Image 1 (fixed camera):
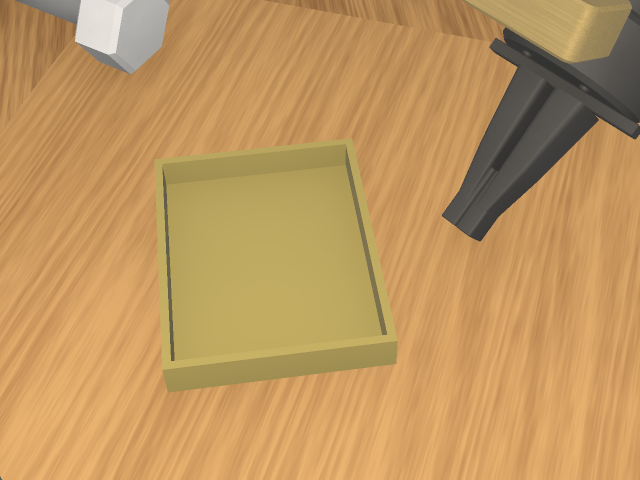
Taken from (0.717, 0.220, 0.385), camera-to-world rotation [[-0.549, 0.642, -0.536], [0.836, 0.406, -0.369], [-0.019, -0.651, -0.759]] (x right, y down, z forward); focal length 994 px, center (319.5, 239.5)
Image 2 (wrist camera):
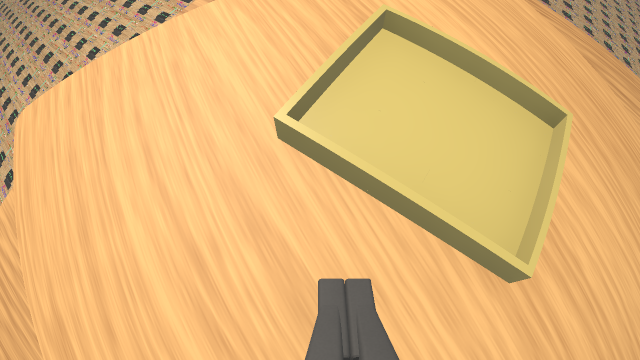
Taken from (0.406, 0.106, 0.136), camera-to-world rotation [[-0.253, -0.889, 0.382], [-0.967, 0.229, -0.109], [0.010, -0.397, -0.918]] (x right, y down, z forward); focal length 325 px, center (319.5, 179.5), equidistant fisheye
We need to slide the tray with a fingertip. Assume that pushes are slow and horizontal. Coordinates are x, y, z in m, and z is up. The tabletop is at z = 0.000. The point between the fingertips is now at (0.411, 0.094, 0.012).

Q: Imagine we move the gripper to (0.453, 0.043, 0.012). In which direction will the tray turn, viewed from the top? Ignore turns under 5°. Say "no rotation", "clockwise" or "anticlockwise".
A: no rotation

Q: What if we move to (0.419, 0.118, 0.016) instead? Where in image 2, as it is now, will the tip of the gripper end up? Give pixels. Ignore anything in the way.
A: (275, 287)

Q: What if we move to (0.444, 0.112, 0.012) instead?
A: (278, 222)
